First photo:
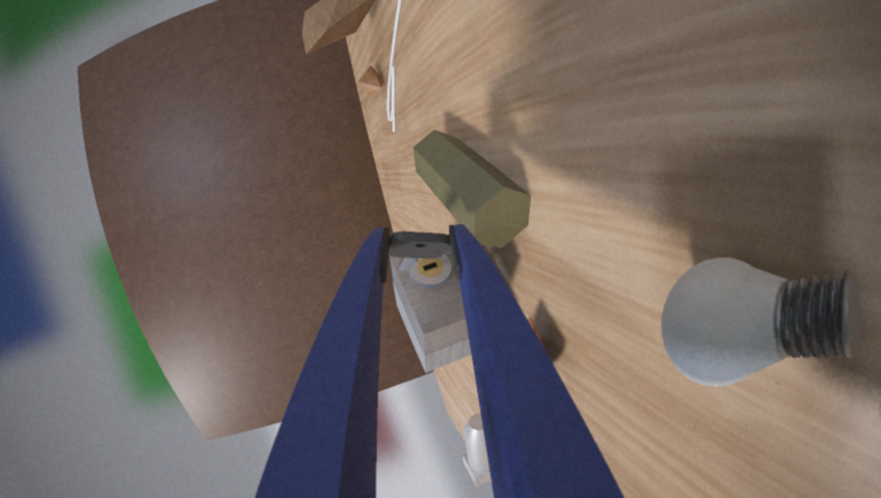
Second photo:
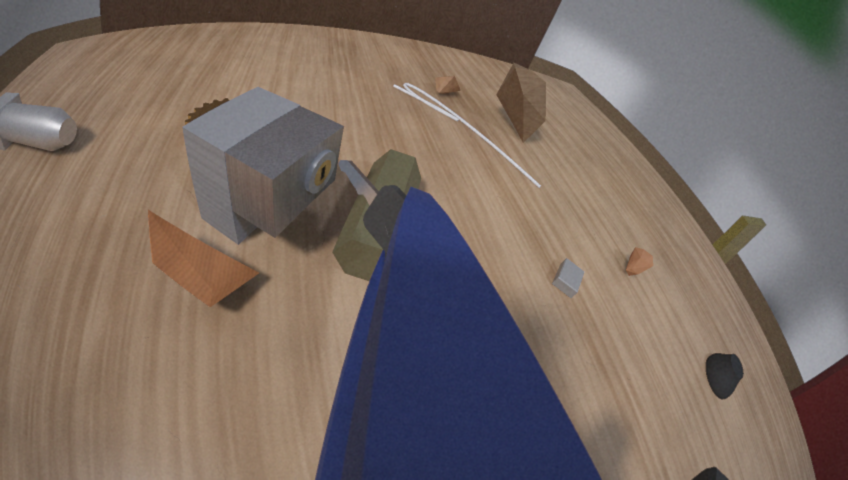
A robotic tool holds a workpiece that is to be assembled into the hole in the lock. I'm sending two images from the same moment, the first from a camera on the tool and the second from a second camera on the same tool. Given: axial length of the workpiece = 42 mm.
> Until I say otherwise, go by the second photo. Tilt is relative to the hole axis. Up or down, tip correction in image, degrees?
Down 18°
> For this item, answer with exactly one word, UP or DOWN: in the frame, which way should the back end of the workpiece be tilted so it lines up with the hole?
UP
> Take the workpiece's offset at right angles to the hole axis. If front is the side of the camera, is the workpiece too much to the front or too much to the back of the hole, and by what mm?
Too much to the front, 10.7 mm.
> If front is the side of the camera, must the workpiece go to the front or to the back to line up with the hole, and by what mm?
To the back, 10.7 mm.
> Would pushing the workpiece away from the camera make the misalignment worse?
No
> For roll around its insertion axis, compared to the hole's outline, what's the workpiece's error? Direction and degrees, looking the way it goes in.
Clockwise 19°
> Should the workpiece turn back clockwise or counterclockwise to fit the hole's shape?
counterclockwise
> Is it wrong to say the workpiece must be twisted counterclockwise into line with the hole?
No
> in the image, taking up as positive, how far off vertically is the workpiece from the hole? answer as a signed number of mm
+7.4 mm
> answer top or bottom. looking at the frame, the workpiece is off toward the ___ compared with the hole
top
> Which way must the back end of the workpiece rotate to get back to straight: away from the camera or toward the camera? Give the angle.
Away from the camera, 15°
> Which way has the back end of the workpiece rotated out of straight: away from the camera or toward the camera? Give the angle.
Toward the camera, 15°
